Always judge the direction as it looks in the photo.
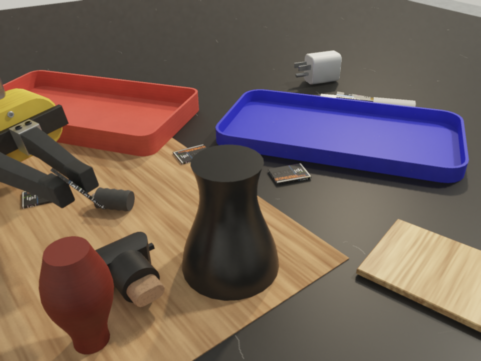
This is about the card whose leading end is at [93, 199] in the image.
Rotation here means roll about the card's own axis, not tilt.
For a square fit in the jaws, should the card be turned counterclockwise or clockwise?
clockwise
